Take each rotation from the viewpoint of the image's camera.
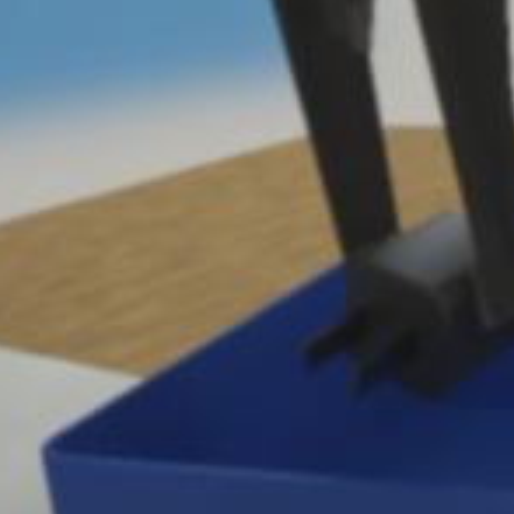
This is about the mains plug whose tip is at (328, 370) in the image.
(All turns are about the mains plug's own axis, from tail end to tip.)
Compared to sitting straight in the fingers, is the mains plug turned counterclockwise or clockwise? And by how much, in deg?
18° clockwise
